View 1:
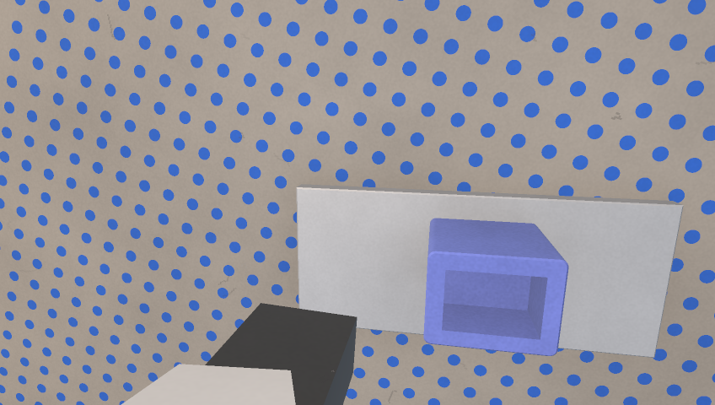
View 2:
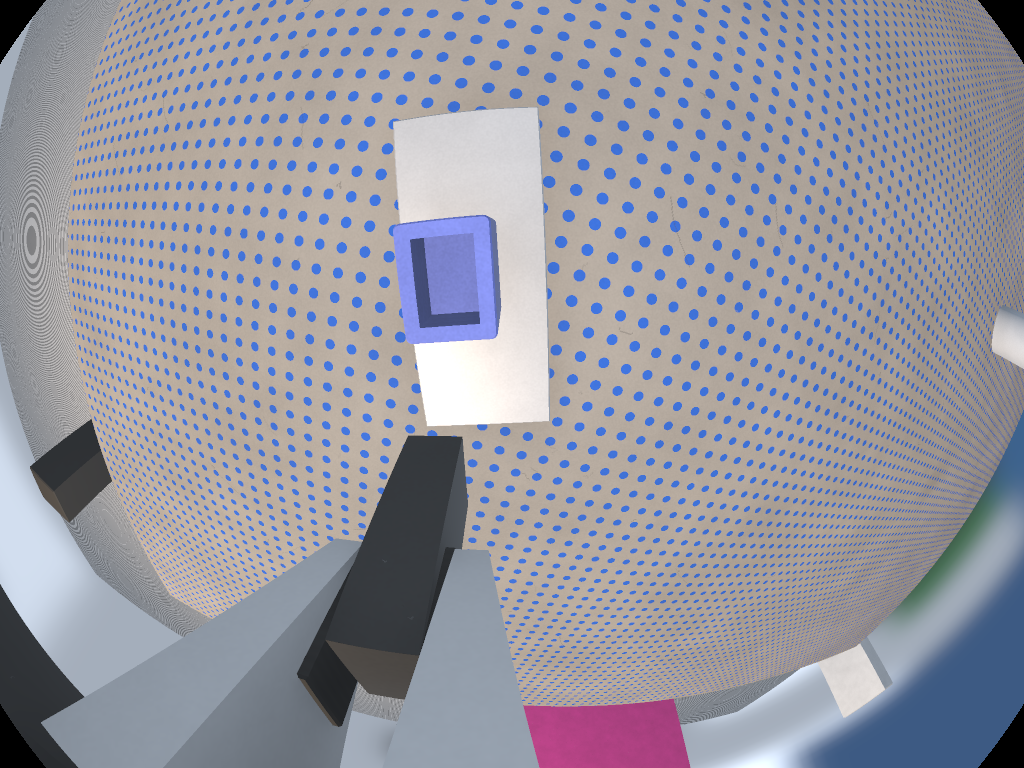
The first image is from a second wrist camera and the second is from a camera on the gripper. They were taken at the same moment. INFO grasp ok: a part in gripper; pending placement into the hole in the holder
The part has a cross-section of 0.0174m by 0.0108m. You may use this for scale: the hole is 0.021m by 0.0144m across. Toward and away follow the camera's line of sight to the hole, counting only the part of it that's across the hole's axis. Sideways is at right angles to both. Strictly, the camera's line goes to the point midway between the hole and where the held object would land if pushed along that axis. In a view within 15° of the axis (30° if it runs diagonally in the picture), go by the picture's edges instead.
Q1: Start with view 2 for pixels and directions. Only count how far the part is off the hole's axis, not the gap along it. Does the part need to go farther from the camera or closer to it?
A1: Closer to the camera, by 31 mm.
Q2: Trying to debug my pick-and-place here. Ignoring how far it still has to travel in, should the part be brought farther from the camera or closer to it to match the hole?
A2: Closer
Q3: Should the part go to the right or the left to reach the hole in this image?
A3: The left
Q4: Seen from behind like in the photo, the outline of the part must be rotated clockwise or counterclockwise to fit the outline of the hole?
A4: counterclockwise
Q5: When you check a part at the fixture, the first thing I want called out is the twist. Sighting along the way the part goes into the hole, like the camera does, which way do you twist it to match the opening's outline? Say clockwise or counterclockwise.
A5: counterclockwise
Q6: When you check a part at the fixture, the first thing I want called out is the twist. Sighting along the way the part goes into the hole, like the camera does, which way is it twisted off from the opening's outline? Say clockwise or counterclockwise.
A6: clockwise
